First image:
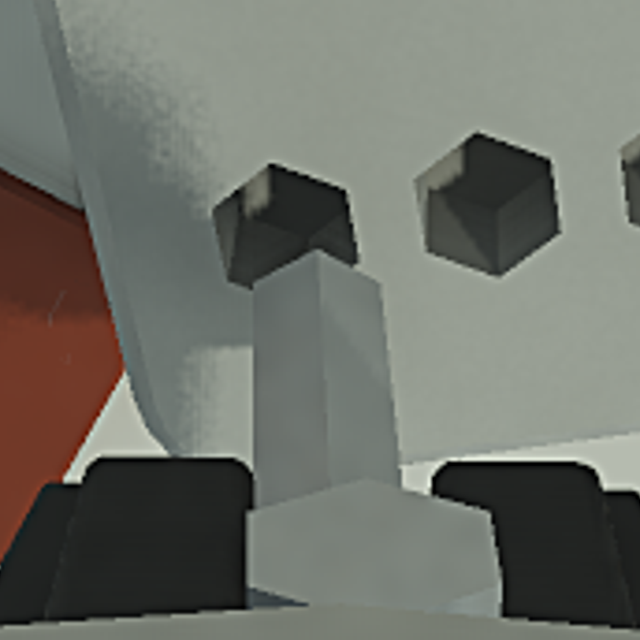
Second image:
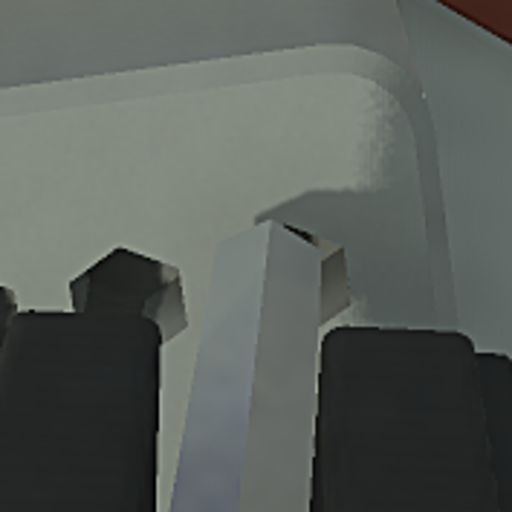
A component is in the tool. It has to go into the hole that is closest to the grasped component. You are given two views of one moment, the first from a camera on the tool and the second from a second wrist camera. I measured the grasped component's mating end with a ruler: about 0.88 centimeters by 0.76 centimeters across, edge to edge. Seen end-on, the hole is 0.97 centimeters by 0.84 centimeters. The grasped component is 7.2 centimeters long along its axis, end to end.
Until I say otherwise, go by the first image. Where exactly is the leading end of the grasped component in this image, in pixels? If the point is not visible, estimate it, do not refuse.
(316, 312)

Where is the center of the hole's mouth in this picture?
(286, 235)

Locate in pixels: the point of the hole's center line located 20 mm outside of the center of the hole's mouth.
(265, 384)

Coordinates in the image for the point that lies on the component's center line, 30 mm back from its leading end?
(330, 569)

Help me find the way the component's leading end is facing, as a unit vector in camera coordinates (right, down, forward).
[-0.05, -0.53, 0.85]

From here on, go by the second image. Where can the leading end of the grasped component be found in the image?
(268, 271)

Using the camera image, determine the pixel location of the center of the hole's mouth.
(292, 282)

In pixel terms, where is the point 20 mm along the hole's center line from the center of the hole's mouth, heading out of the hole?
(302, 418)

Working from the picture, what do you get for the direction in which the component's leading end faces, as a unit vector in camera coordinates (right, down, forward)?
[0.05, -0.24, 0.97]

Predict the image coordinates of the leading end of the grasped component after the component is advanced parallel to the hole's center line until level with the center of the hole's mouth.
(266, 245)

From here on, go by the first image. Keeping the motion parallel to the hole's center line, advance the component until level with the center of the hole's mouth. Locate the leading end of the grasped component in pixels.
(319, 281)

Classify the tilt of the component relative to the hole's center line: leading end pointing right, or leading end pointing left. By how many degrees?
left, 4°

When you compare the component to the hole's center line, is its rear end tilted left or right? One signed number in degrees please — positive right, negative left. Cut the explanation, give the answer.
4

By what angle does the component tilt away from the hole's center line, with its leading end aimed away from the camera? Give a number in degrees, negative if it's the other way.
1

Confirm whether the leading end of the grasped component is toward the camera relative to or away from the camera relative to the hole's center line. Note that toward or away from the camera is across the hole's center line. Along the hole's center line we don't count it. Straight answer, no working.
away

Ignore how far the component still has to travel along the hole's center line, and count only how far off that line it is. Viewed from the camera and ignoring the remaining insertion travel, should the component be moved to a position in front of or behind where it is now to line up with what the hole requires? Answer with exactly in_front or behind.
in_front

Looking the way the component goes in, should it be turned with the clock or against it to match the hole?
Against it

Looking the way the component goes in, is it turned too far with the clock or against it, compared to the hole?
With it

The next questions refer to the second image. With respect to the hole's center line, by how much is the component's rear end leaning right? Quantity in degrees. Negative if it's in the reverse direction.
-4

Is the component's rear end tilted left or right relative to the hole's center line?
left

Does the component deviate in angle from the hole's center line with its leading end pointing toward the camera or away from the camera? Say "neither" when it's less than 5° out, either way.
neither
